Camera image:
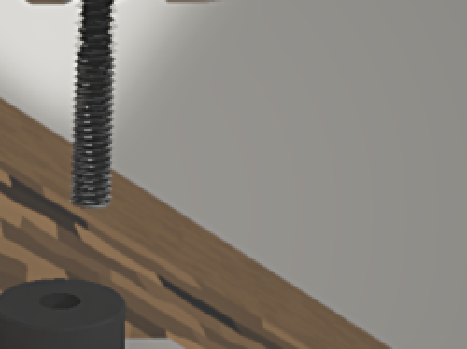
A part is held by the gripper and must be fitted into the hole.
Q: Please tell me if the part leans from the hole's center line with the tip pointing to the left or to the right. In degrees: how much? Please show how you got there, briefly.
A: Tip at [90, 203]
20 mm back along its center line: [94, 62]
If it were straight, that would be at [91, 62]
The difference has a component of 2.9 px to the right
At about 7.33 px/mm, that's 2.9 / 7.33 = 0.4 mm
Its back end leans asin(0.4 / 20) = 1° that way, so its tip points to the left
Answer: left, 1 degree

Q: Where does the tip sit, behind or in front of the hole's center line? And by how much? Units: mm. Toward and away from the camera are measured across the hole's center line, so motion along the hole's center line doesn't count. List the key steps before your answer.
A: Tip at [90, 203], hole at [59, 300]
Gap along the axis ≈ 16.2 mm
Pushed straight in, it lands at [89, 308]
Its miss has a component of 7.0 px toward the viewer
Scale that way ≈ 2.56 px/mm
Offset = 7.0 / 2.56 = 2.7 mm
Answer: in front, 2.7 mm

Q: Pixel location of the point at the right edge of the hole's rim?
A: [80, 301]

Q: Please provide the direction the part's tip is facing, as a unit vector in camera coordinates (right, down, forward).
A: [-0.02, 0.96, 0.28]

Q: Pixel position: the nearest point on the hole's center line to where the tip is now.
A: [59, 198]
